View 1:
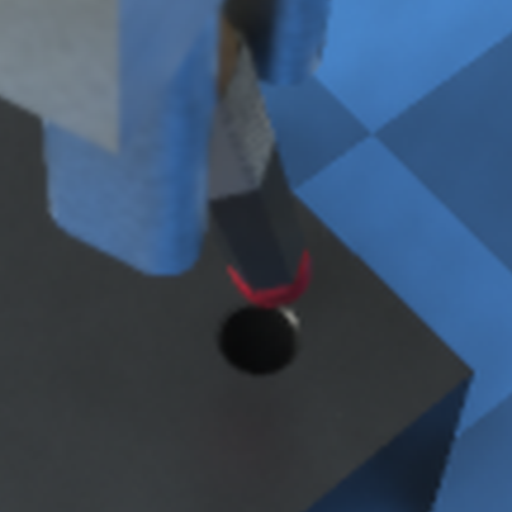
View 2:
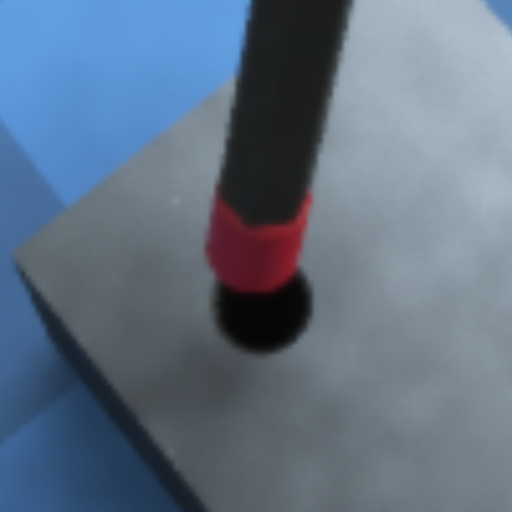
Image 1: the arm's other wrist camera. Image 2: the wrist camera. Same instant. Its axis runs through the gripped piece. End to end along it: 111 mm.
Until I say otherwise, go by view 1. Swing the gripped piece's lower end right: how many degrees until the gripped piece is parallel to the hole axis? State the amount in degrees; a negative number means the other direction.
-4
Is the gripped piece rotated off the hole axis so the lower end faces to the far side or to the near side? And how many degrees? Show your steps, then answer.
Lower end at [272, 270]
50 mm back along its center line: [238, 187]
If it were straight, that would be at [295, 14]
The difference has a component of 159.8 px to the near side
At about 9.82 px/mm, that's 159.8 / 9.82 = 16.3 mm
Its tail end leans asin(16.3 / 50) = 19° that way, so its lower end points to the far side
Answer: Far side, 19°
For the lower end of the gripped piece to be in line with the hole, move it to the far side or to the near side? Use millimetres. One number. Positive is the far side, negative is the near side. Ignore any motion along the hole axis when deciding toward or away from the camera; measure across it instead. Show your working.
Lower end at [272, 270], hole at [259, 337]
Gap along the axis ≈ 18.3 mm
Pushed straight in, it lands at [266, 341]
Its miss has a component of 3.5 px to the near side
Scale that way ≈ 7.81 px/mm
Offset = 3.5 / 7.81 = 0.4 mm
Answer: 0.4
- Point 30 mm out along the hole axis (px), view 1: [269, 214]
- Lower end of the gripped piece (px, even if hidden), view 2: [251, 255]
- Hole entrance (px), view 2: [261, 302]
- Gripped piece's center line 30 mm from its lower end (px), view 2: [289, 62]
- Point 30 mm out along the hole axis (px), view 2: [259, 232]
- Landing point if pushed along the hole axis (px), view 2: [253, 296]
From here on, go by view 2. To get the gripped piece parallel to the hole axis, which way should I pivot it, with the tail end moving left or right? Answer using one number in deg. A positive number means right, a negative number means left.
-6
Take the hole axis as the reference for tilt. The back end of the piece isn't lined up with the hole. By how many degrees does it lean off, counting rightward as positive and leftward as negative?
+6°
